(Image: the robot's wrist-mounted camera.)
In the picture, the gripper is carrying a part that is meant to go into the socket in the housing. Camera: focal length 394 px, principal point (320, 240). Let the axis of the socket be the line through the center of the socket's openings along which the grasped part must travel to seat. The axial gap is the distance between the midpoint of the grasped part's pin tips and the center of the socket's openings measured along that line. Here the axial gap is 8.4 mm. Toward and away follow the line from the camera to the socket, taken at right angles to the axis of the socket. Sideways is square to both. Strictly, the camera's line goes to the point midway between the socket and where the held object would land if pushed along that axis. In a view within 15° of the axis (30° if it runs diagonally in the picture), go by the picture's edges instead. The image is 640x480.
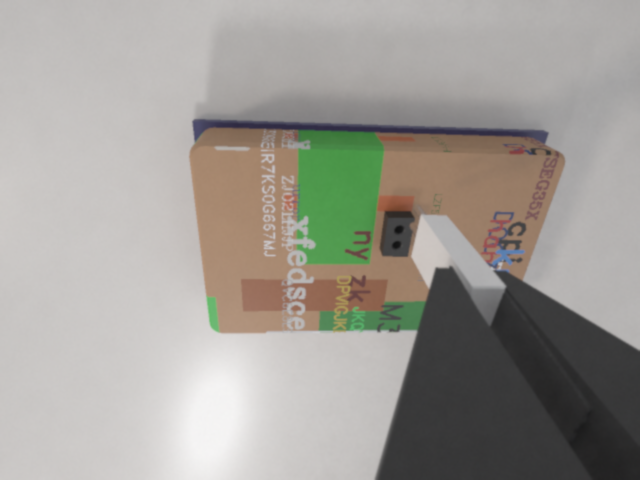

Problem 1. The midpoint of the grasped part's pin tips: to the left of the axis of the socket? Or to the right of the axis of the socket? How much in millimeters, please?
Right, 6.6 mm
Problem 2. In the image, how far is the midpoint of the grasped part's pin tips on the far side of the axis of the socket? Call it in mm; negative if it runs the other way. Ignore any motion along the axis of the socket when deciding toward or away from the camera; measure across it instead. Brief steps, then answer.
Leading end at (415, 217), socket at (398, 237)
Gap along the axis ≈ 8.4 mm
Pushed straight in, it lands at (407, 203)
Its miss has a component of 26.6 px nearer to the camera
Scale that way ≈ 3.05 px/mm
Offset = 26.6 / 3.05 = 8.7 mm
Answer: -8.7
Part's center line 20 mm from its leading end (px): (443, 258)
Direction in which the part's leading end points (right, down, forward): [-0.09, -0.49, 0.87]
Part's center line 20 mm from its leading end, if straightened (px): (440, 258)
